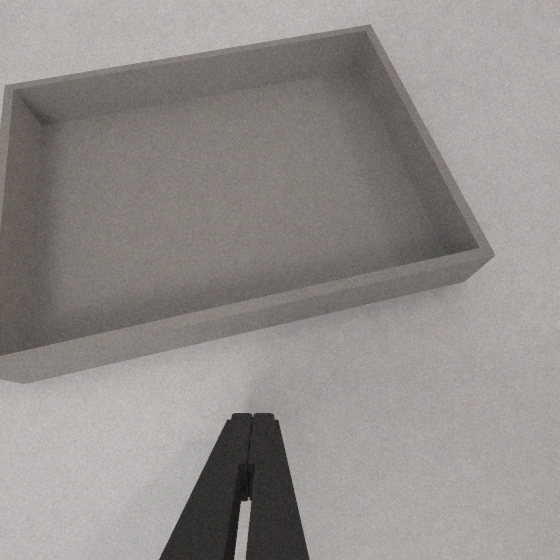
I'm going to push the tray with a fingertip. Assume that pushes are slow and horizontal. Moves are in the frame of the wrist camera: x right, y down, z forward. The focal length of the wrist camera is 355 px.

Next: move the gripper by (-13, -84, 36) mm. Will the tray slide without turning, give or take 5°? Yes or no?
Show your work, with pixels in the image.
The push goes from (253, 430) to (228, 196).
In the image, it goes mostly up.
The center of mass is at (224, 186). Projected to the push's height, it's at (223, 180).
The push's line passes through the center of mass.
Pushing up, through the center of mass, slides it with almost no turn.
Answer: Yes
